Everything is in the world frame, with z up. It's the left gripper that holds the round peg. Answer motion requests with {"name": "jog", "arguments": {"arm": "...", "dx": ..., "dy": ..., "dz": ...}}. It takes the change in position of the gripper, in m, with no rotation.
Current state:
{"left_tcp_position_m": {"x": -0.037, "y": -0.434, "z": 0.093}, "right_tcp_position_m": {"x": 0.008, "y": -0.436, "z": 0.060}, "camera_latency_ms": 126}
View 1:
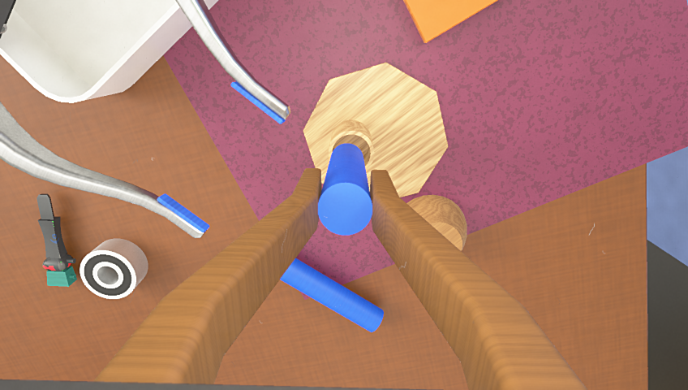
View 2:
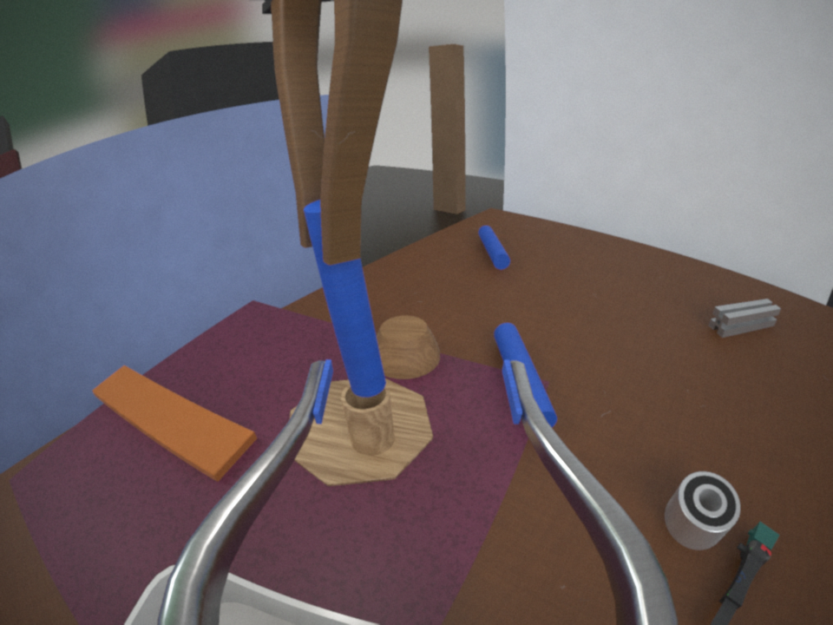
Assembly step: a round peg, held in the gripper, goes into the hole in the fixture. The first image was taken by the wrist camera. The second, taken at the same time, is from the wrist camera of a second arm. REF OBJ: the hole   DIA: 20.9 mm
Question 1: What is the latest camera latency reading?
126 ms
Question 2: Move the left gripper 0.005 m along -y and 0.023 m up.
{"name": "jog", "arguments": {"arm": "left", "dx": 0.000, "dy": -0.005, "dz": 0.023}}
